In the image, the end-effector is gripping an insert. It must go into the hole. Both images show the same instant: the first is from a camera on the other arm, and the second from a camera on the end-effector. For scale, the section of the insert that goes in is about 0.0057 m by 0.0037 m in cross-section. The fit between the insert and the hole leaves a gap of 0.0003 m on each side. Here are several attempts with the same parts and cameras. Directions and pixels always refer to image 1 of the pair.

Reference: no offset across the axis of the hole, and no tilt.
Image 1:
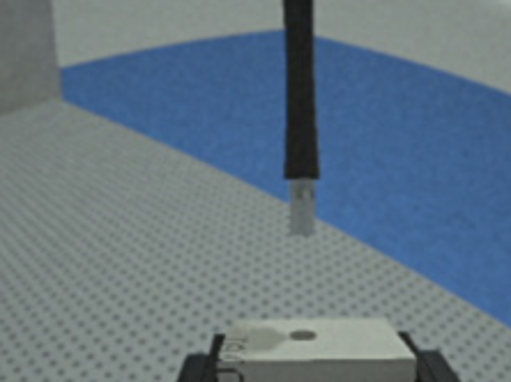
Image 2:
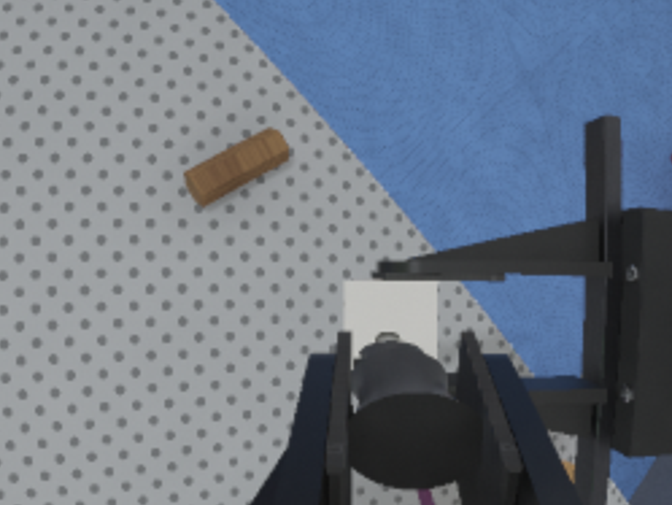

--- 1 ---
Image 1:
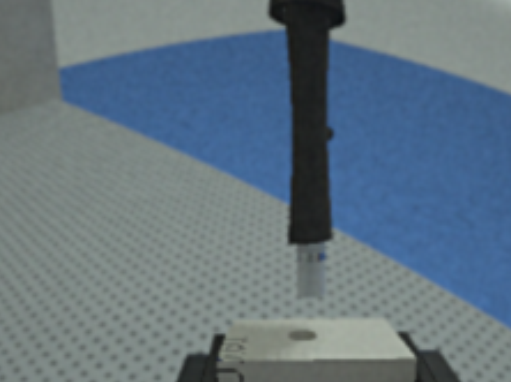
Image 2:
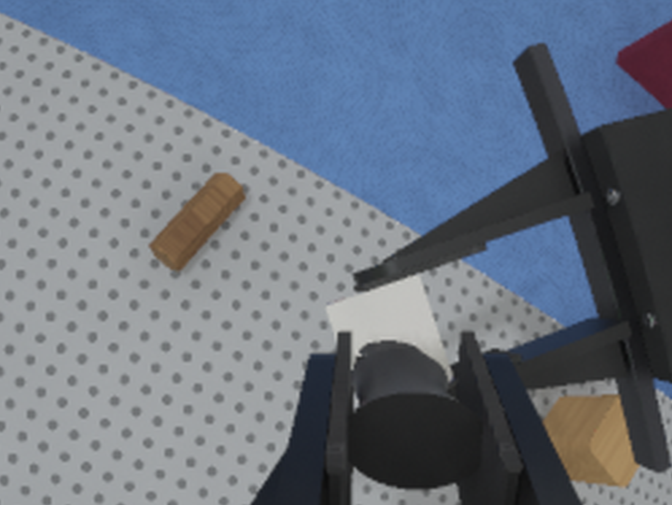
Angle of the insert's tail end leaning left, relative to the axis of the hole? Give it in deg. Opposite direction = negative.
0

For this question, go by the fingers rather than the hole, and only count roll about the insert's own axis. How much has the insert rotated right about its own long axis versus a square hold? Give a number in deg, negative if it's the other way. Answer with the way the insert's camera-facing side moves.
-3

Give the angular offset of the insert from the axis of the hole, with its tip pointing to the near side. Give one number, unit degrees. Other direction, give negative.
0

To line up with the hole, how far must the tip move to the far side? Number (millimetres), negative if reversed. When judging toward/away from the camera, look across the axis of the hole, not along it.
0
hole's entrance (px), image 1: (302, 335)

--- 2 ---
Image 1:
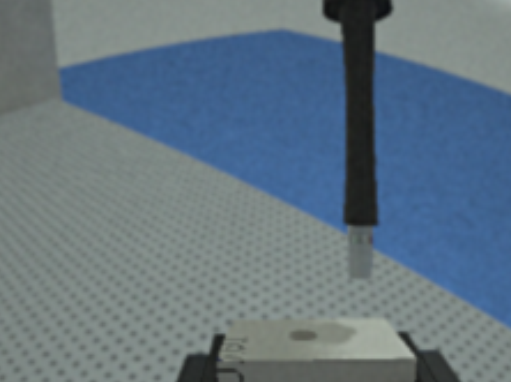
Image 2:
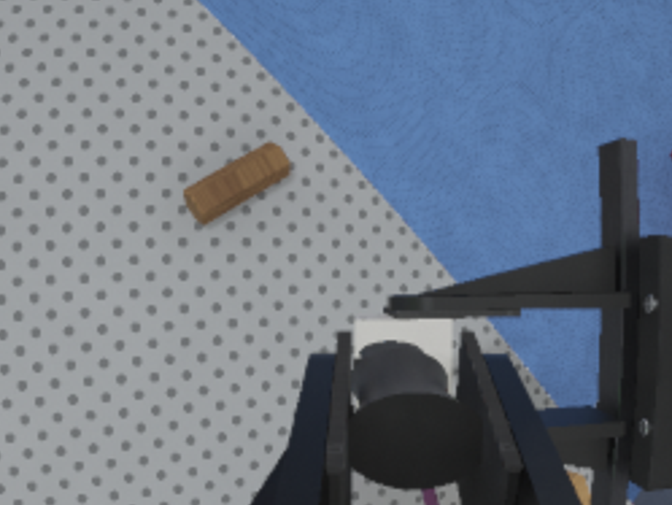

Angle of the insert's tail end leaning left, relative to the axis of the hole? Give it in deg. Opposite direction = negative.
0

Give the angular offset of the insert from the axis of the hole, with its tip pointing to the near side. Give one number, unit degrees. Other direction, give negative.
0

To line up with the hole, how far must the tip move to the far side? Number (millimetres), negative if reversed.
-4
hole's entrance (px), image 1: (302, 335)
